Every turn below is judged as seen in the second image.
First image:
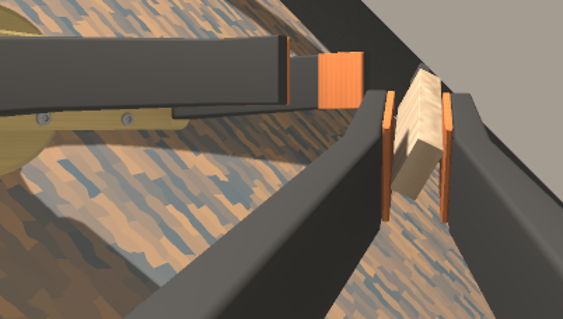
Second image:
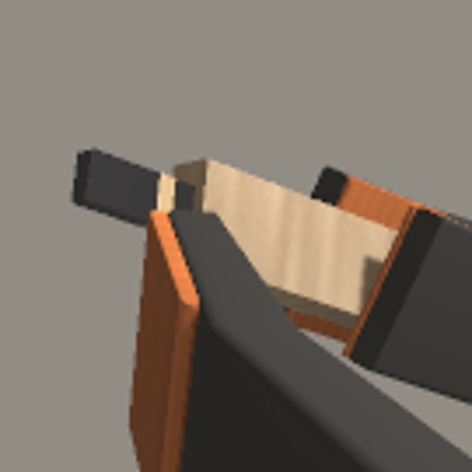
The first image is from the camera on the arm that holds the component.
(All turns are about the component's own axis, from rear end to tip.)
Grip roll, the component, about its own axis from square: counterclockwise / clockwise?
Counterclockwise
